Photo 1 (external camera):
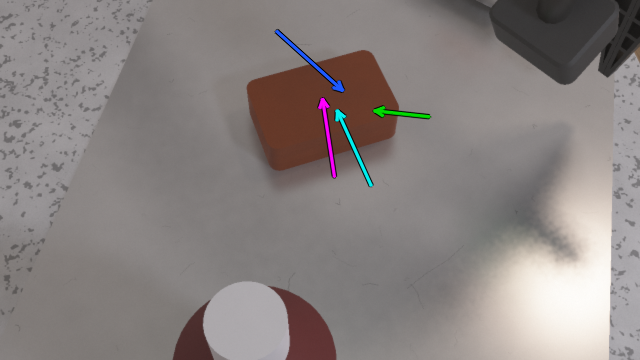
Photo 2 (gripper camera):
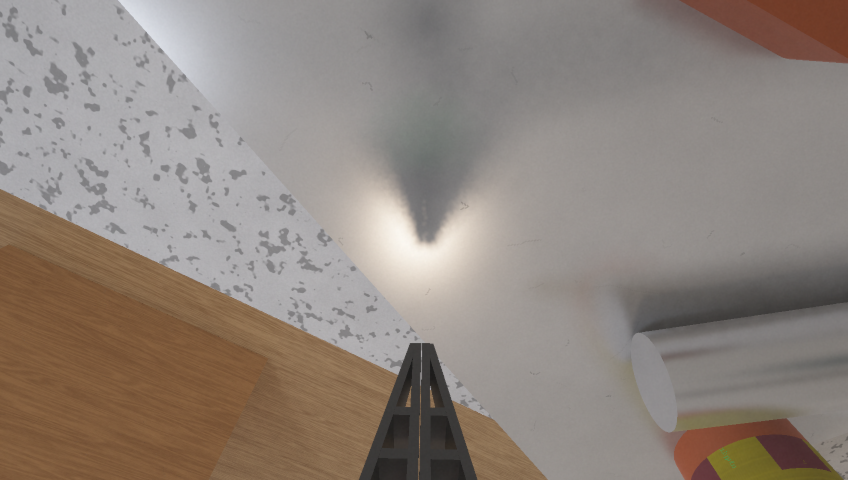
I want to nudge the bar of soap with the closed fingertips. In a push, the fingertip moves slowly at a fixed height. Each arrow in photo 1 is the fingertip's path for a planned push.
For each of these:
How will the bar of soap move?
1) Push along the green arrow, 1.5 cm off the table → It slides along with almost no turn.
